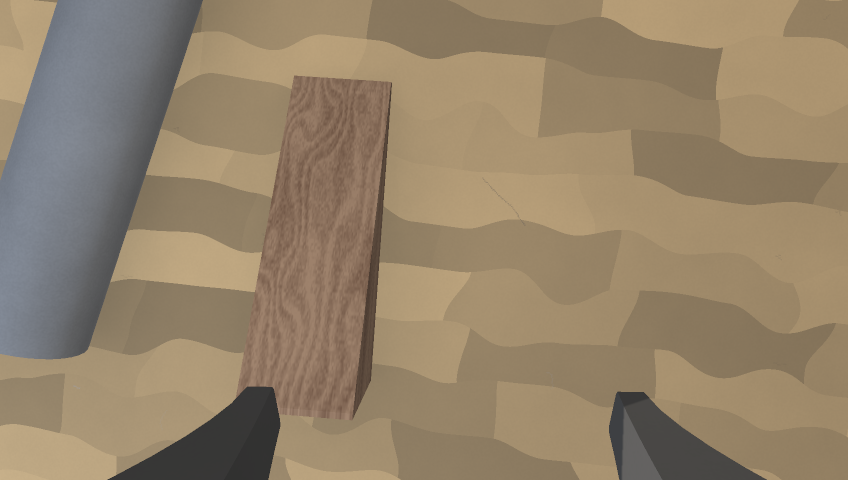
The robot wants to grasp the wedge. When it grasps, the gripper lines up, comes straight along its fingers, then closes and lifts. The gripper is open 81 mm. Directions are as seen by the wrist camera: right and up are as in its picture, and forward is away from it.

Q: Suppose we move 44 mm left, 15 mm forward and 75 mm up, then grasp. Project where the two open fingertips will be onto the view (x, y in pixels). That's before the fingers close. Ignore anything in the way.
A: (127, 110) and (428, 110)

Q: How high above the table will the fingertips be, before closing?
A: 62 mm

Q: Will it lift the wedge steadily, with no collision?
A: No

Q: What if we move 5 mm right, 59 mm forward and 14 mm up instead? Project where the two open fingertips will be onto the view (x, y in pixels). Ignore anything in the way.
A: (333, 315) and (571, 318)

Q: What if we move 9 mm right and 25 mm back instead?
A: (290, 438) and (695, 445)

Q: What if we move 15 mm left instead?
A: (215, 405) and (549, 410)
